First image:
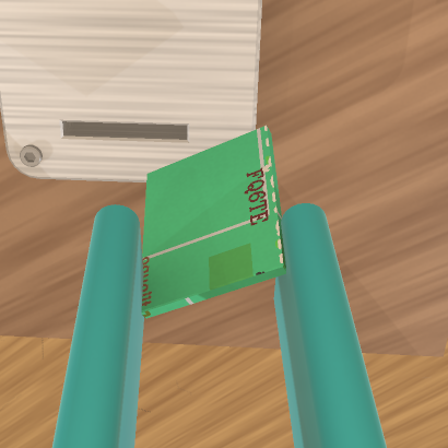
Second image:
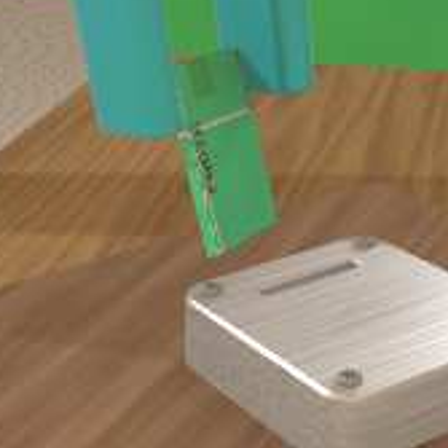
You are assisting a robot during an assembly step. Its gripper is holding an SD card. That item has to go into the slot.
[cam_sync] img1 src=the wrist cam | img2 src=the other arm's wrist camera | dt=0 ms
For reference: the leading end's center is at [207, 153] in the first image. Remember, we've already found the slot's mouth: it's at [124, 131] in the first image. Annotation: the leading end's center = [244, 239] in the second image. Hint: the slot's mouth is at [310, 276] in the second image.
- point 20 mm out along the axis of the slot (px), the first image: [105, 168]
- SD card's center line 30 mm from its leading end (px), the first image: [211, 283]
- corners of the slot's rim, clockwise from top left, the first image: [61, 122], [187, 125], [187, 140], [63, 136]
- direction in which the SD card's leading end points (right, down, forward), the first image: [-0.01, -0.76, 0.65]
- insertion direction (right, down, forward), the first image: [0.07, -0.49, 0.87]
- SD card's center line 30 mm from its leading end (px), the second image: [204, 68]
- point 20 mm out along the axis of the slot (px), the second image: [318, 177]
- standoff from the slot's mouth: 12.2 mm
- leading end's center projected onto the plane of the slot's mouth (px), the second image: [242, 299]
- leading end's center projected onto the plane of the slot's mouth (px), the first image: [211, 132]
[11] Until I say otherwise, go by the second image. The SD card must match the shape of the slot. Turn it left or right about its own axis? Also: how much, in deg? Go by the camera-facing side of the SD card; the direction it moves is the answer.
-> left, 27°
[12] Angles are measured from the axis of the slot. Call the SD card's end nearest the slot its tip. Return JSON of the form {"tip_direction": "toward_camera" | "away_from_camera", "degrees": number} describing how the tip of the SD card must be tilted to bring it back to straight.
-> {"tip_direction": "away_from_camera", "degrees": 13}
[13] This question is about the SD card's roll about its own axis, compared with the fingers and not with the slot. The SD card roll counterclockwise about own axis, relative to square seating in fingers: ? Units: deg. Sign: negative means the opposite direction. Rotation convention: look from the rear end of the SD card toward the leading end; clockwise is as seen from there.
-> 27
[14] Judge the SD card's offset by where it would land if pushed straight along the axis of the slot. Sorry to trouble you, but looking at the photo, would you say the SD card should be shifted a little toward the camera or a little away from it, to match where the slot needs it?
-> away
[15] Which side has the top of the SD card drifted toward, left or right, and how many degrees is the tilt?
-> Left, 16°
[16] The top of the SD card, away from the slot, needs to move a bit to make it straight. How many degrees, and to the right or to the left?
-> 16° to the right
